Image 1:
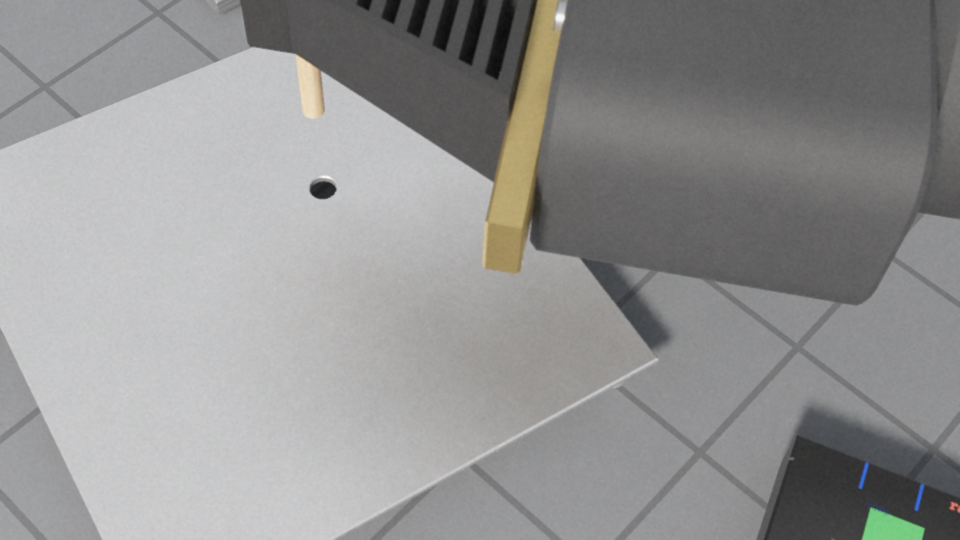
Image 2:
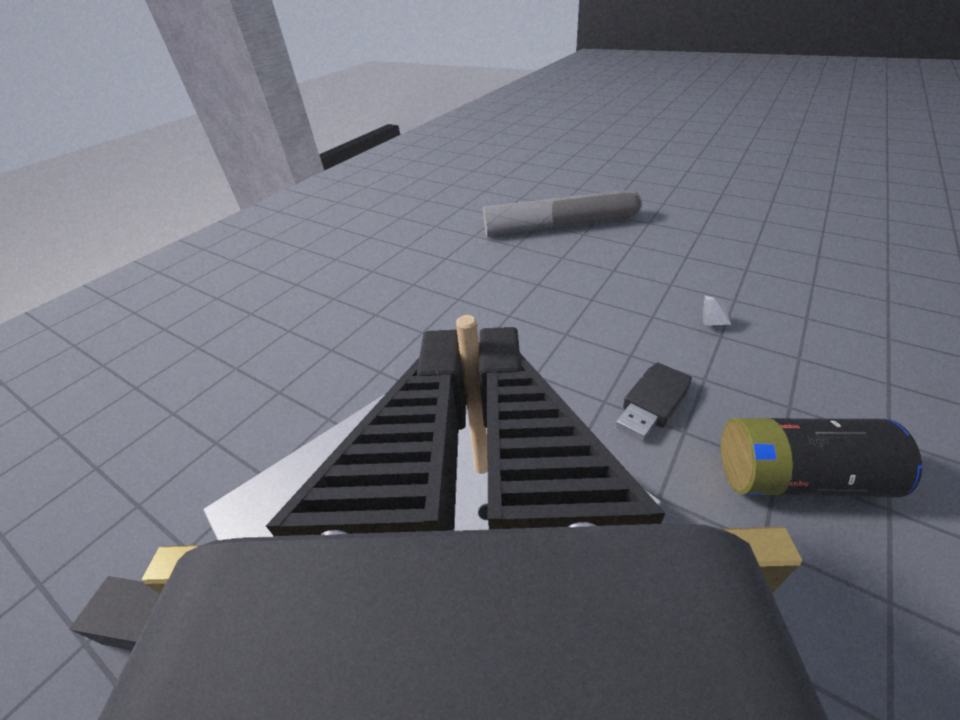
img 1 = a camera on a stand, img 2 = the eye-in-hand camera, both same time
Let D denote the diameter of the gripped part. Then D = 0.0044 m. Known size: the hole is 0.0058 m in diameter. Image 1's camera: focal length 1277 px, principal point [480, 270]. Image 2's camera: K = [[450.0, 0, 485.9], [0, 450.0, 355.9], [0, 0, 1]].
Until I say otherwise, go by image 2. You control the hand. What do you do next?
It's lined up and straight, so push it straight in.
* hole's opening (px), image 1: [323, 187]
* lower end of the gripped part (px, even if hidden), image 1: [313, 111]
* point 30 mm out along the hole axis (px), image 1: [313, 95]
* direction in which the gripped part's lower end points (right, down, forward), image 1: [-0.03, 0.55, 0.83]
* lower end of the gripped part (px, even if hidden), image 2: [482, 468]
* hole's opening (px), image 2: [486, 511]
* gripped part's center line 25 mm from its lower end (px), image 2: [476, 413]
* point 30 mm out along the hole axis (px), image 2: [480, 459]
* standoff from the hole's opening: 24.7 mm
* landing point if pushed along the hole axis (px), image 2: [487, 510]
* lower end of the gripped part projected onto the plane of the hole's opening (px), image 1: [321, 186]
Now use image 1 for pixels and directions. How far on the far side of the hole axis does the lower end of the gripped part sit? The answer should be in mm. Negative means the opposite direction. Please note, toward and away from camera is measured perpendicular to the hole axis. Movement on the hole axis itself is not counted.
0.4
